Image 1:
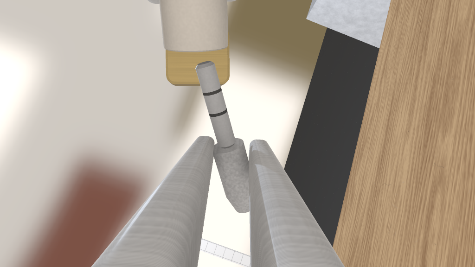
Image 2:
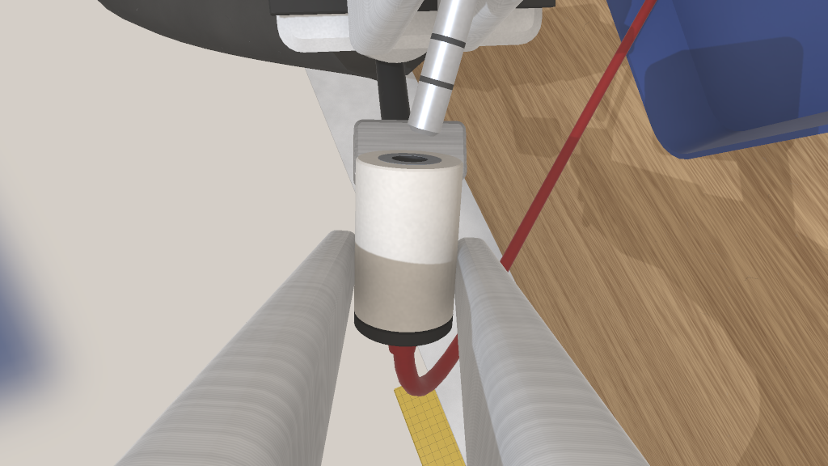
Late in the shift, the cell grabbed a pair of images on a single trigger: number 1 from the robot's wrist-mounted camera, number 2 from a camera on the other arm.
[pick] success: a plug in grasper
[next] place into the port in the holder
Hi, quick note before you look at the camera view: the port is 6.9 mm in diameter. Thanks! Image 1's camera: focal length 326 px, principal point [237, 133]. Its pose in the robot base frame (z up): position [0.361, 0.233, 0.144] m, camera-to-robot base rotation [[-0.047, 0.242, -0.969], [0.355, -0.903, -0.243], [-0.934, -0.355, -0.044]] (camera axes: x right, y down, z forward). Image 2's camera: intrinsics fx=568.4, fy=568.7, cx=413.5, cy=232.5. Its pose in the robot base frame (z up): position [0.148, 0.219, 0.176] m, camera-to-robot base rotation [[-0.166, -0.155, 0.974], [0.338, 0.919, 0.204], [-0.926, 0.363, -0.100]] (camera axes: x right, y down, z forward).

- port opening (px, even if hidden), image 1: [196, 47]
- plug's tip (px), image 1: [204, 62]
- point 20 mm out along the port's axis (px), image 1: [199, 107]
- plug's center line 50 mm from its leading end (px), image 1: [240, 192]
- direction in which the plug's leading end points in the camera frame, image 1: [-0.24, -0.90, -0.37]
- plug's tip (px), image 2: [422, 133]
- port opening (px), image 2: [409, 158]
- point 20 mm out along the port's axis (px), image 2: [414, 47]
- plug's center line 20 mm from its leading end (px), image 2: [452, 24]
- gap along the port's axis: 4.8 mm
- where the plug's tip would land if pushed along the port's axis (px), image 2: [421, 158]
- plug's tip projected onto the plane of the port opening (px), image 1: [203, 47]

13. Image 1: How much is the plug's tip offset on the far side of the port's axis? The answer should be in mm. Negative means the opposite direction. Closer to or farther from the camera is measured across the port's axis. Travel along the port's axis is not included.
-1.1

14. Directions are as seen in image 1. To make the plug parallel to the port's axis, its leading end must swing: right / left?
right

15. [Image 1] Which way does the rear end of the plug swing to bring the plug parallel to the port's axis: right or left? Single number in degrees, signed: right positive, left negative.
-13

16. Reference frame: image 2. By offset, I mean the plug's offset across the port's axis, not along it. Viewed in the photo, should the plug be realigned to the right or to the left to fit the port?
Left

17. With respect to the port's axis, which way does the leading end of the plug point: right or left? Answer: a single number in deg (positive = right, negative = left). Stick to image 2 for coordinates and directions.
-13
